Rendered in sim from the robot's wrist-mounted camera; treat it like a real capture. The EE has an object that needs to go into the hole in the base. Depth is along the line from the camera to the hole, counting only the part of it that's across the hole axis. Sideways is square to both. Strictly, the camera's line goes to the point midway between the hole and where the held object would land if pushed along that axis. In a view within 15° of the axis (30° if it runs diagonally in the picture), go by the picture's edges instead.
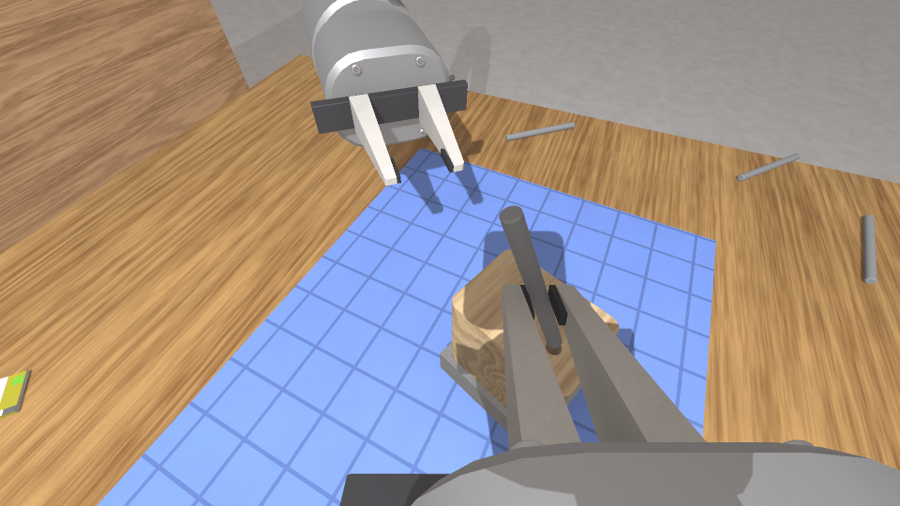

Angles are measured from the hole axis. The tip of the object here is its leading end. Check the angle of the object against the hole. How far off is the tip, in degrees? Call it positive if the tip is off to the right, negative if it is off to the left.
+18°
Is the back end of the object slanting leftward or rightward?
It slants leftward.
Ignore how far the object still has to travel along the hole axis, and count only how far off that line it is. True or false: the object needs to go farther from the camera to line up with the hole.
False
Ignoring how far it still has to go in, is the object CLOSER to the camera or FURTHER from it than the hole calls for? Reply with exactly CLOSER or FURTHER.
FURTHER
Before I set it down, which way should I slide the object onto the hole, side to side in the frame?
Right
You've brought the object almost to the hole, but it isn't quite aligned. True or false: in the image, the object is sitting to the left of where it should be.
True
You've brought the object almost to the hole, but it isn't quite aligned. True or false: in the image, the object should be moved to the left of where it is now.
False
